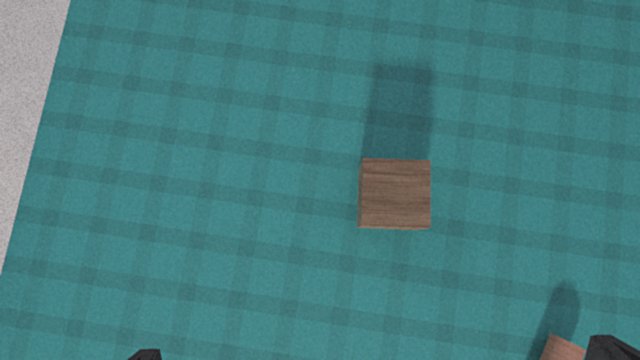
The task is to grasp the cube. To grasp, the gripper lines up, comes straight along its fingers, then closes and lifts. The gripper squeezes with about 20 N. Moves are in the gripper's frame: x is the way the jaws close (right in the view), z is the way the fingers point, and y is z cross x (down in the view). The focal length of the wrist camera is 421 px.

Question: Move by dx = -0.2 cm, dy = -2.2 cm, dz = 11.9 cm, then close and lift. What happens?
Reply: The fingers miss it, and close on air.
